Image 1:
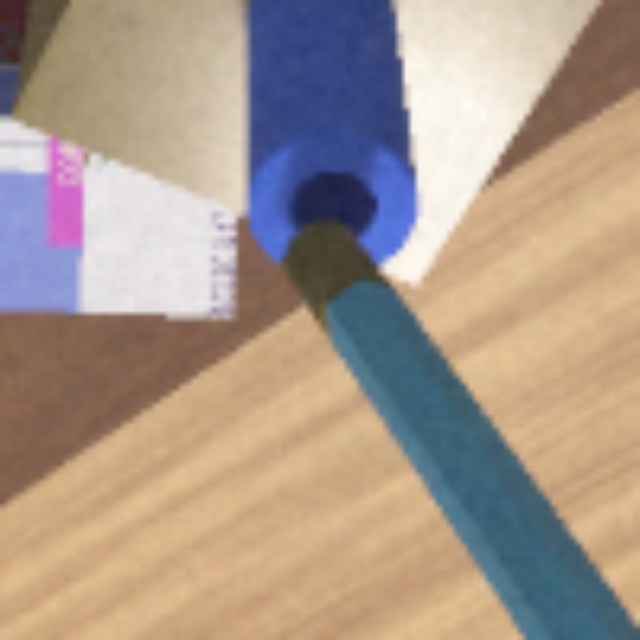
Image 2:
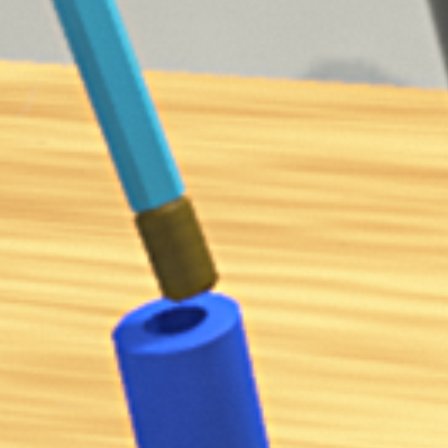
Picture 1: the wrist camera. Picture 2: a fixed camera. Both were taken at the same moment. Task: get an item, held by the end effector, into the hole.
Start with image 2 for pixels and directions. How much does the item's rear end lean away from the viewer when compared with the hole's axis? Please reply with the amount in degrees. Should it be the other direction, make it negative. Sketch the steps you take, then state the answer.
If it were straight, the item would be seen about 65° from end-on
It's seen about 81° from end-on
Its rear end leans 81 - 65 = 16° away from the viewer, so its leading end points toward the viewer
Answer: +16
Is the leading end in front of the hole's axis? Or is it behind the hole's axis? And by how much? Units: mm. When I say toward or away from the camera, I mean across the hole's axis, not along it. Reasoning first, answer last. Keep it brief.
Image 2: leading end at [194, 294], hole at [175, 320]
Image 1: leading end at [317, 250], hole at [333, 208]
Let g be the gap along the axis, d the offset away from image 2's camera, and s the offset to the right in image 2
s ≈ 2.9 mm
In image 2 it looks 2.6 mm out along the axis: 0.91 g + 0.42 d = 2.6
In image 1 it looks -1.7 mm across the axis (right is positive): 0.96 d - 0.29 s = -1.7
Solving: g = 3.3 mm, d = -0.9 mm
Answer: in front, 0.9 mm
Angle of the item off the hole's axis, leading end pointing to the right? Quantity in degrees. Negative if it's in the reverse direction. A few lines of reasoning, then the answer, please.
Leading end at [194, 294]
30 mm back along its center line: [111, 74]
If it were straight, that would be at [147, 79]
The difference has a component of 34.1 px to the left
At about 8.27 px/mm, that's 34.1 / 8.27 = 4.1 mm
Its rear end leans asin(4.1 / 30) = 8° that way, so its leading end points to the right
Answer: +8
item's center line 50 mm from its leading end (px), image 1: [522, 547]
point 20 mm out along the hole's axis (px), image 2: [144, 178]
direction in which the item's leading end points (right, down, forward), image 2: [0.32, 0.94, 0.12]
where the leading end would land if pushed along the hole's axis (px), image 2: [199, 317]
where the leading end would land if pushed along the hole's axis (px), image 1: [316, 232]
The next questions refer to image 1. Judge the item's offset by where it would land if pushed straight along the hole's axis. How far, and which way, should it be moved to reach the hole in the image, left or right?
1.7 mm right
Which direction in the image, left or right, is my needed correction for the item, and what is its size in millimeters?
Right, 1.7 mm
